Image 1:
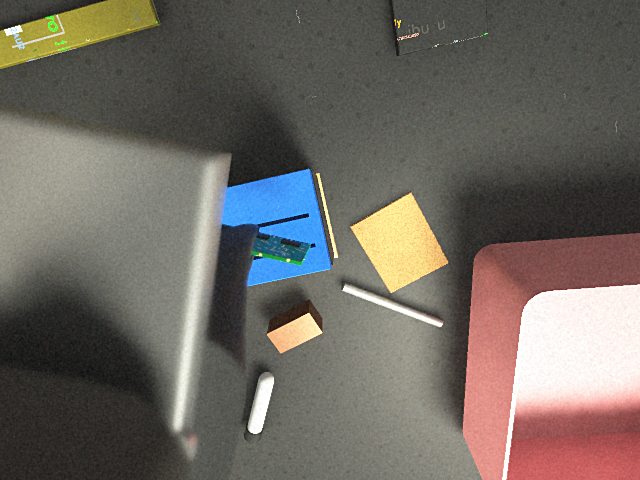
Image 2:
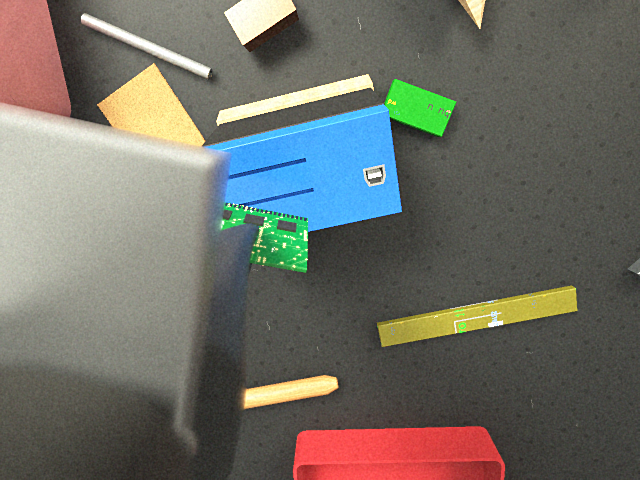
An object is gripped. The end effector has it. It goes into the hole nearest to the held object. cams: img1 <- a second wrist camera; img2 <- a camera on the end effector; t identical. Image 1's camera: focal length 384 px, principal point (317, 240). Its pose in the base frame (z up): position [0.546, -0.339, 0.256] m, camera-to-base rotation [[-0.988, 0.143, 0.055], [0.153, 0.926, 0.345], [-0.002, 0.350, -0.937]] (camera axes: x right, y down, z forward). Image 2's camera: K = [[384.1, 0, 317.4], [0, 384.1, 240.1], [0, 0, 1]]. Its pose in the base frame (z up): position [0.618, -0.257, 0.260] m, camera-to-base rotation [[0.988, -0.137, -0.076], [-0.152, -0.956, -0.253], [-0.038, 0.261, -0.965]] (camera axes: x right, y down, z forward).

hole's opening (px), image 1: (265, 224)
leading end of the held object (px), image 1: (263, 234)
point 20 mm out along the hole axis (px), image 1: (257, 226)
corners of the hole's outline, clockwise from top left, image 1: (223, 231), (308, 213), (309, 217), (224, 235)
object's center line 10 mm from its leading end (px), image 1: (258, 237)
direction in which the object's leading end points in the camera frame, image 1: [0.05, -0.13, 0.99]
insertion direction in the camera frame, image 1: [0.06, -0.09, 0.99]
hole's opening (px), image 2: (269, 199)
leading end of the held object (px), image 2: (259, 210)
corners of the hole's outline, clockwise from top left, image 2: (226, 207), (313, 187), (314, 191), (227, 210)
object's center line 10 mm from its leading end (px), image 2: (256, 219)
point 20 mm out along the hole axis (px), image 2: (265, 217)
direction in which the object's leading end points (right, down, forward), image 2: [-0.01, -0.47, 0.88]
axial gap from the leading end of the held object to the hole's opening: 0.020 m
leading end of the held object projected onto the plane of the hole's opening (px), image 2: (263, 192)
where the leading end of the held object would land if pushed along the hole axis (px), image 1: (271, 231)

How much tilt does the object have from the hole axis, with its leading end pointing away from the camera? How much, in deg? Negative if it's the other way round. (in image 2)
2

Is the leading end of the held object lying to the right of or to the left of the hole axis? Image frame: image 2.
left

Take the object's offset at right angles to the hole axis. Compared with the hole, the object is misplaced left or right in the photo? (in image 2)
Left

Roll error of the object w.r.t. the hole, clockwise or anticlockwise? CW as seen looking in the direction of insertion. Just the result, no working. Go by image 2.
clockwise

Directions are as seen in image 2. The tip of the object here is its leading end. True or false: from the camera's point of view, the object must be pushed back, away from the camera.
True

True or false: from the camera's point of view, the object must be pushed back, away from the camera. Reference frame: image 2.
True
